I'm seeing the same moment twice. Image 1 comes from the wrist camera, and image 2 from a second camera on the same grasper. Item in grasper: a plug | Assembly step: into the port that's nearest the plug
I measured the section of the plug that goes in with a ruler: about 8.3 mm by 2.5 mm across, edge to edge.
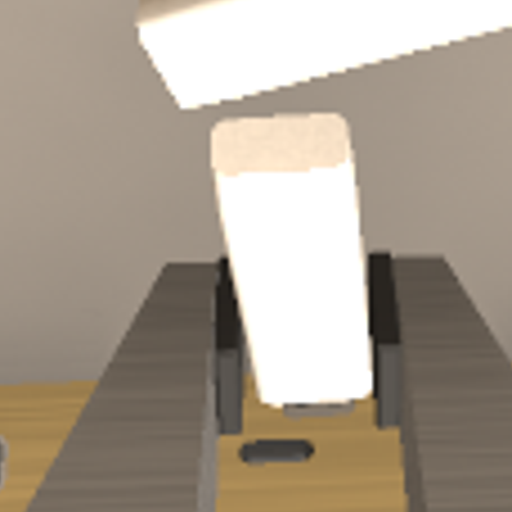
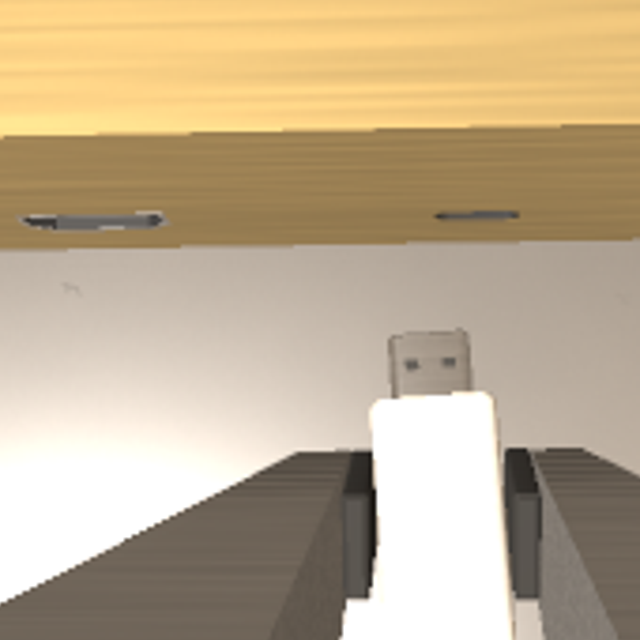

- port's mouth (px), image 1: (276, 451)
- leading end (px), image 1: (319, 407)
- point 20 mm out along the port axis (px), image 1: (270, 356)
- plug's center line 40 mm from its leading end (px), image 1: (288, 201)
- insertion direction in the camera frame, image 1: [-0.04, 0.63, 0.77]
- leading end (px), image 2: (428, 334)
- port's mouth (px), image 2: (477, 215)
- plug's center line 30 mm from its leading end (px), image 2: (450, 631)
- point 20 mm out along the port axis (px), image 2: (479, 405)
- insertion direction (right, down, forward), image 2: [-0.01, -0.99, 0.12]
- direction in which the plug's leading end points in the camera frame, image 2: [-0.07, -0.98, 0.19]
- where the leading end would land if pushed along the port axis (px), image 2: (426, 210)
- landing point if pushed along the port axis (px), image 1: (320, 466)
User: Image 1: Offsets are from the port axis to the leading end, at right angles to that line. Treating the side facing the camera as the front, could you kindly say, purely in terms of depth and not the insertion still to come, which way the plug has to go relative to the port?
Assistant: Toward the back
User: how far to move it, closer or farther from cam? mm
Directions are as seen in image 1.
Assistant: farther, 2.4 mm
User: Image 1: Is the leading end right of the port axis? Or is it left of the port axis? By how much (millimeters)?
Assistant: right, 5.2 mm
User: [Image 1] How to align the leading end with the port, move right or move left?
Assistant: left
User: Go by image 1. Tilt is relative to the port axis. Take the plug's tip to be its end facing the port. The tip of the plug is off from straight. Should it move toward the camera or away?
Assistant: toward
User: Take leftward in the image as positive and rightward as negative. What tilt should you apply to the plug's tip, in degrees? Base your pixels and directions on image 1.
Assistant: 4°
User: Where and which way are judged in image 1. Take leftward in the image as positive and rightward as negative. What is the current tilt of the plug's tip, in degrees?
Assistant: -4°
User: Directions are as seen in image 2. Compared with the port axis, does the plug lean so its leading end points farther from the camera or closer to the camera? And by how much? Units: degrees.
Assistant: farther, 4 degrees
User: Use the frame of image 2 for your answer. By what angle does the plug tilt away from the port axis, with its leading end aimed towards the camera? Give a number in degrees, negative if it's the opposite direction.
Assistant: -4
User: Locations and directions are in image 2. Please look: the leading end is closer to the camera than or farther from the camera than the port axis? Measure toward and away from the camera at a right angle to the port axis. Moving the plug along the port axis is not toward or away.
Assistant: closer
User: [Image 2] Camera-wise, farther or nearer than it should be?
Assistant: Nearer
